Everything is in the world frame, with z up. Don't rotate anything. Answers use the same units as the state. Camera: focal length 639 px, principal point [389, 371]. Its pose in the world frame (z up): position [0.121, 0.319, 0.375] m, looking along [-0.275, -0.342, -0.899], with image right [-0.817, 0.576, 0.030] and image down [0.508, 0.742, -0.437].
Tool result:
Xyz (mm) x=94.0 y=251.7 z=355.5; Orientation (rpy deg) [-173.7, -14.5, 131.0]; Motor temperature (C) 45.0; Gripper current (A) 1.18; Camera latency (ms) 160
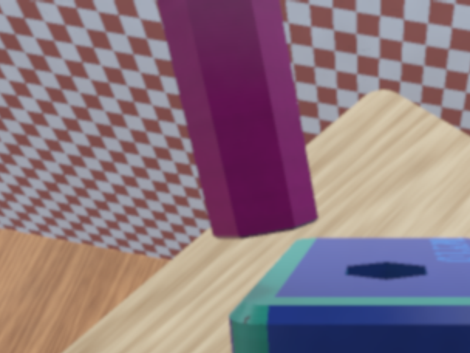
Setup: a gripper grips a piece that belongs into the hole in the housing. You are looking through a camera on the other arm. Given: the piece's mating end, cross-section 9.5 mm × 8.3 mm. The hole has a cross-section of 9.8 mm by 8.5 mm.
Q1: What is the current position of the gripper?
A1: x=94.0 y=251.7 z=355.5

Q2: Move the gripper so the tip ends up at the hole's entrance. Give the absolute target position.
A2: x=83.5 y=255.8 z=345.8
